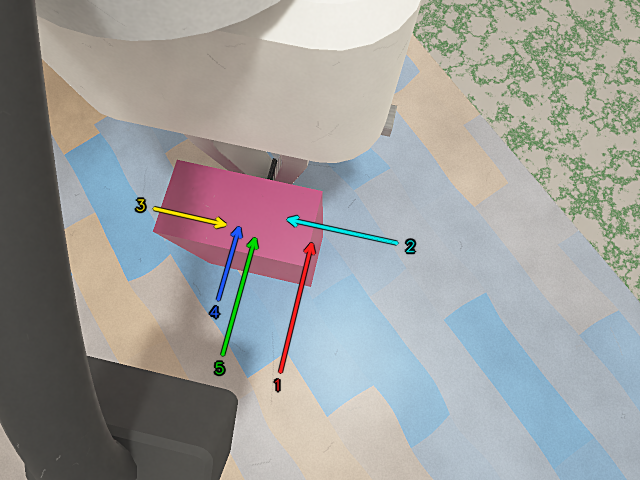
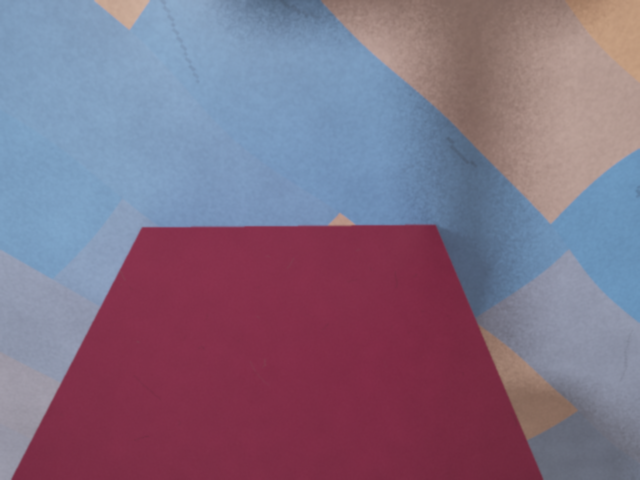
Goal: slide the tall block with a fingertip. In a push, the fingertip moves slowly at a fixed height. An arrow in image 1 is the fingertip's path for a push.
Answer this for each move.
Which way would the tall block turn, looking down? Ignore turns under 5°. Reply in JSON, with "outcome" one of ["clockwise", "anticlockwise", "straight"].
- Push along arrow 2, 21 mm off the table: {"outcome": "anticlockwise"}
